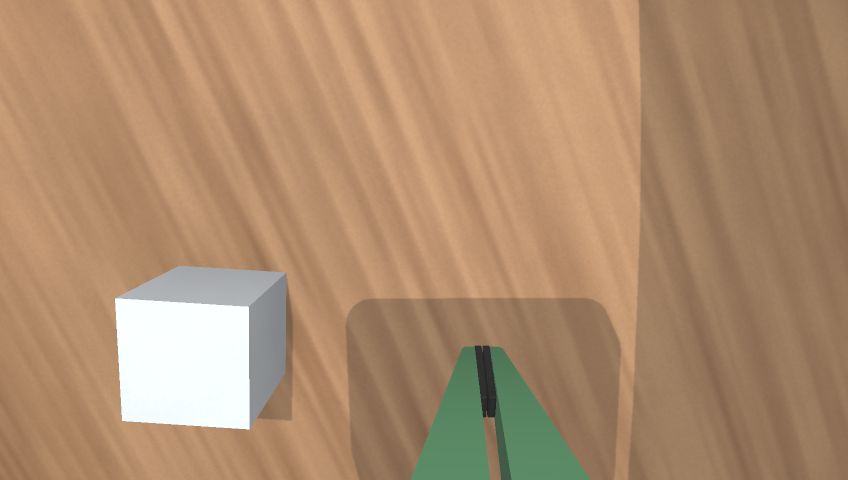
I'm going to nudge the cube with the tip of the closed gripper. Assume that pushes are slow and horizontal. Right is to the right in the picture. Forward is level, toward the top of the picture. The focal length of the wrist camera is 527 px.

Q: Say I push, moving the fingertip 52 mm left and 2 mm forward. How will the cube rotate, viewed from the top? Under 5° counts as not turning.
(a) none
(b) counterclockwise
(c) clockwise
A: a
